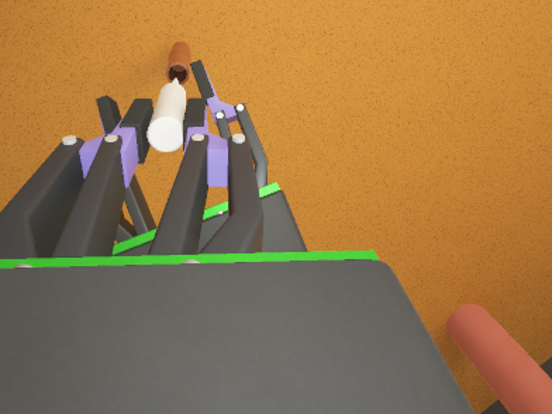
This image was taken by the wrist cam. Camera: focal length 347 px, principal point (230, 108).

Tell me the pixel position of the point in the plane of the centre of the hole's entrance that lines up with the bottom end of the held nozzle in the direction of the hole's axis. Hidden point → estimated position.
(175, 79)
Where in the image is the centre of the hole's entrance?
(177, 74)
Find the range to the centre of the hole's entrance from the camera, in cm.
26.6 cm
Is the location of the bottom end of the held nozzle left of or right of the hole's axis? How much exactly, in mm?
Left, 1.5 mm
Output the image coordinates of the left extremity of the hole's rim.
(168, 74)
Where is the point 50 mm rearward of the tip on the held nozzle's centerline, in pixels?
(173, 96)
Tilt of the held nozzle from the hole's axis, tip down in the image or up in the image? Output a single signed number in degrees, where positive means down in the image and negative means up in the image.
-0.1
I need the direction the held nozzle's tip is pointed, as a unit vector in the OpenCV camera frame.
[-0.12, -0.28, 0.95]
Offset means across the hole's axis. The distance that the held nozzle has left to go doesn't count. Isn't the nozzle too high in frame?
No
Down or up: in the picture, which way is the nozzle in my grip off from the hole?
down
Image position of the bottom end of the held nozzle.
(175, 79)
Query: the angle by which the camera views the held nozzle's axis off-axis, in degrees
11.7°
